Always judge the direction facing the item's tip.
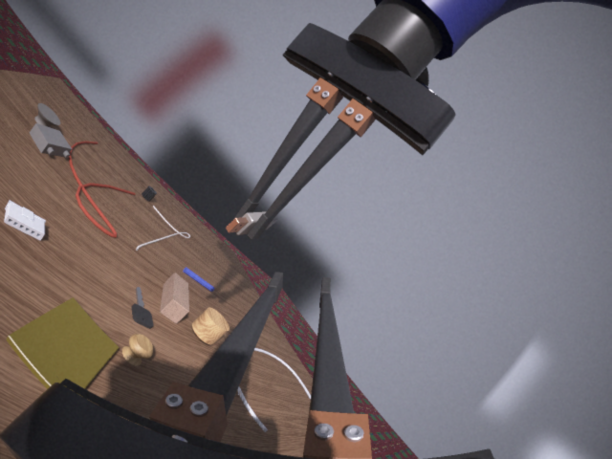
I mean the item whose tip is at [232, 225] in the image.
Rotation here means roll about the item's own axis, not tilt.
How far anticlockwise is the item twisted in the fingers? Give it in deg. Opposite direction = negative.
-13
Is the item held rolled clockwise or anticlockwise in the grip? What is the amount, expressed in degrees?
Clockwise, 13°
